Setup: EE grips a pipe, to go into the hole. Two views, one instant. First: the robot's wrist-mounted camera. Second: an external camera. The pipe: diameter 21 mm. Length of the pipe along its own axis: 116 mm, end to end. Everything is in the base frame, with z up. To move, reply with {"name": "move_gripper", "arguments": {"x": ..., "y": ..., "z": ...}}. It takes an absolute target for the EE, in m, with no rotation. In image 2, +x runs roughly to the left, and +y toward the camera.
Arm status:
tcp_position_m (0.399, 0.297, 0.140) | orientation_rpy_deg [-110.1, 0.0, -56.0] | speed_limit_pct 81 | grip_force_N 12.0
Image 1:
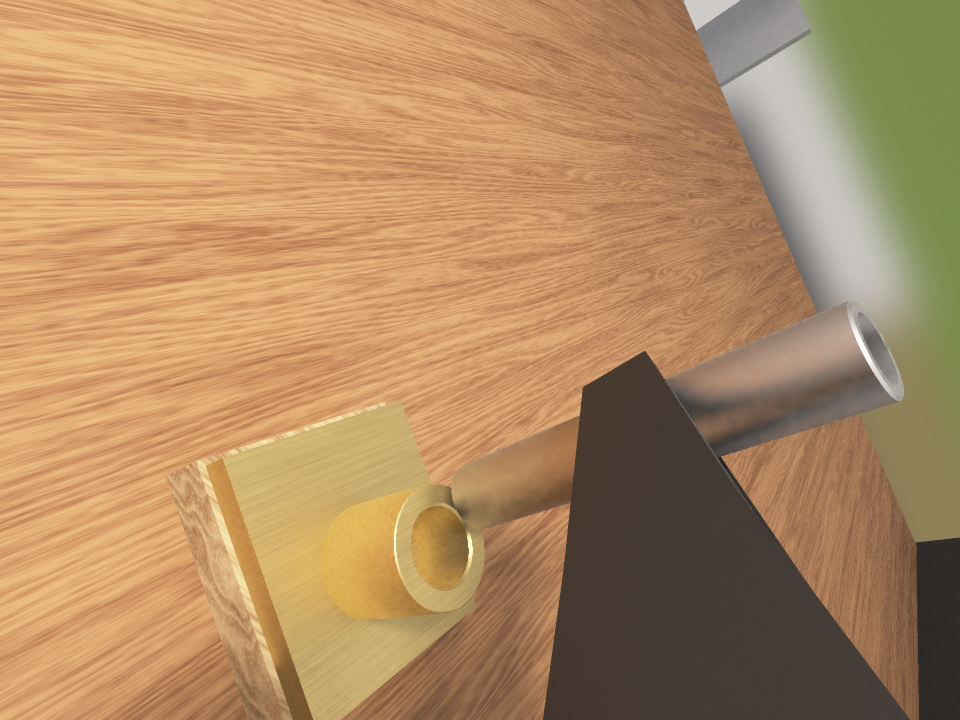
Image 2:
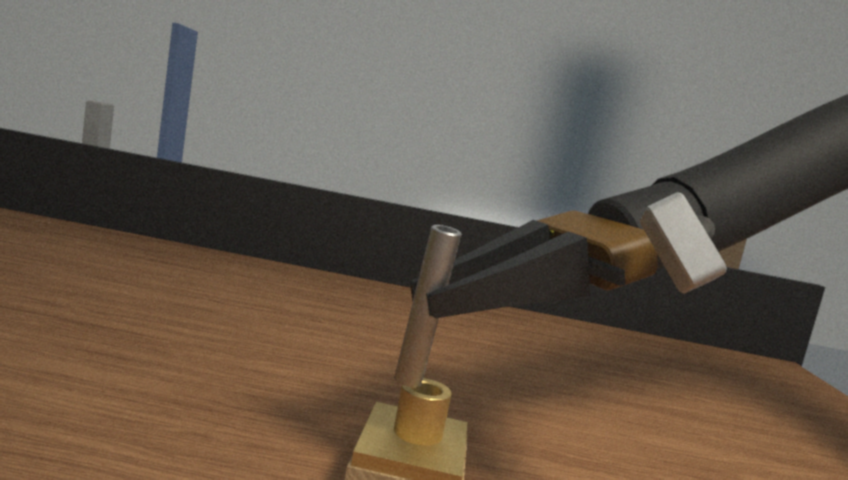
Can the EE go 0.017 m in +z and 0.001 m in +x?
{"name": "move_gripper", "arguments": {"x": 0.400, "y": 0.297, "z": 0.157}}
